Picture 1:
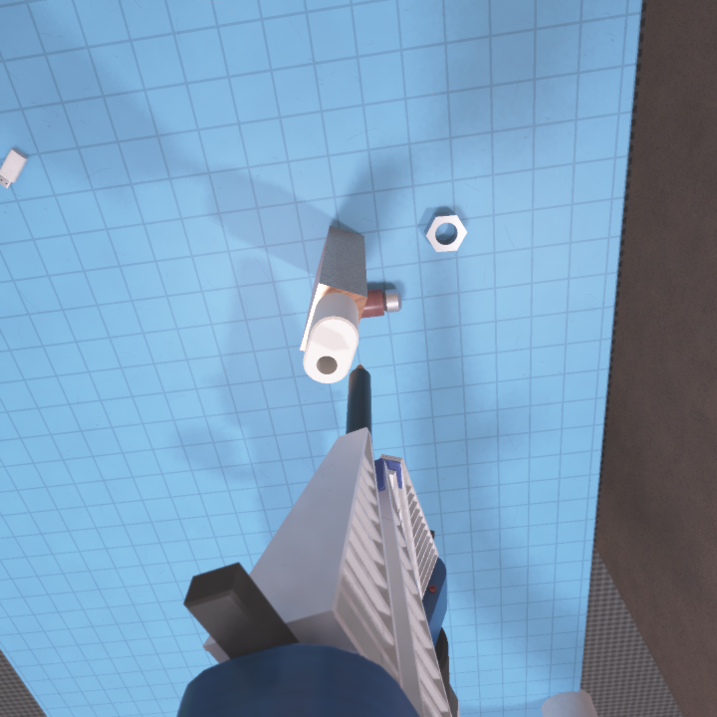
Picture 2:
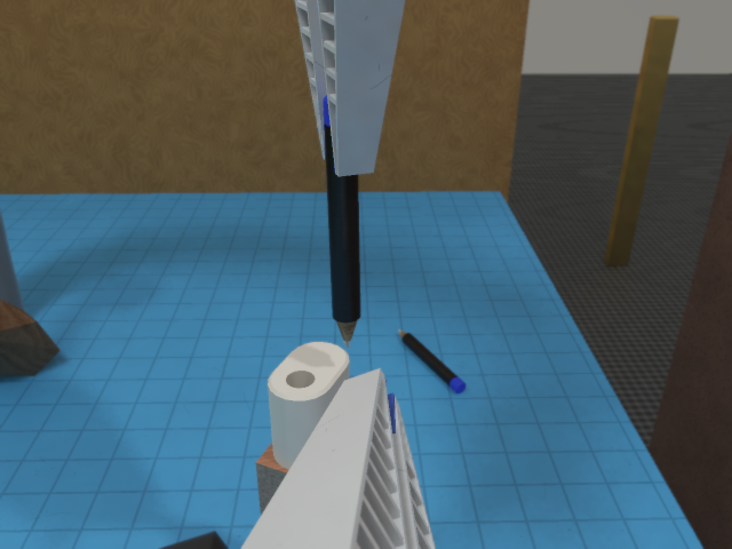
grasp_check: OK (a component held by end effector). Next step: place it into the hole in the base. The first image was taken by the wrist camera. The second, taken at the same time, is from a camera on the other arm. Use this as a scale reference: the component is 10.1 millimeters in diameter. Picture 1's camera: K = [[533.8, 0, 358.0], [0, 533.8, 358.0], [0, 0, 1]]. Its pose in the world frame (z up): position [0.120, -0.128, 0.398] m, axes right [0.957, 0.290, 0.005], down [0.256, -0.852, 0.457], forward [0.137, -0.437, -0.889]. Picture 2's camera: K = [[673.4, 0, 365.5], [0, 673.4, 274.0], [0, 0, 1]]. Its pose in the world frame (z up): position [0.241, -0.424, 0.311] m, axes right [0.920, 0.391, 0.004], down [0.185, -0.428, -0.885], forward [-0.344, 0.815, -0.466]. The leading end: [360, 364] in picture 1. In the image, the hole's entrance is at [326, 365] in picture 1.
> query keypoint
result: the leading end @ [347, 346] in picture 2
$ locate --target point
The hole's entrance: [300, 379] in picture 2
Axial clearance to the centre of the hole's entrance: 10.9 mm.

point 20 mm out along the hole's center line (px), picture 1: [324, 385]
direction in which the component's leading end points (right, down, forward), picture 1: [0.01, -0.46, 0.89]
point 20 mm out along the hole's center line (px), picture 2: [298, 332]
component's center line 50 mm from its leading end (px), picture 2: [343, 219]
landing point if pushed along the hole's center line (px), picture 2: [347, 371]
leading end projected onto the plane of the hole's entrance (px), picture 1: [359, 353]
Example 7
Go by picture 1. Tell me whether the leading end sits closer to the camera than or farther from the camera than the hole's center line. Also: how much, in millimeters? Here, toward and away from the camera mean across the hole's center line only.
closer, 7.2 mm
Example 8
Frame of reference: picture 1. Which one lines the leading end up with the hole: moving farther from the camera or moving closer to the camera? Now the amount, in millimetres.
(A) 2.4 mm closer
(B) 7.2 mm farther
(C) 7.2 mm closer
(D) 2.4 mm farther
B
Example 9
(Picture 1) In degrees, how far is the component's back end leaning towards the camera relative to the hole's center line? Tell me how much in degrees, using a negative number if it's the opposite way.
-0.5
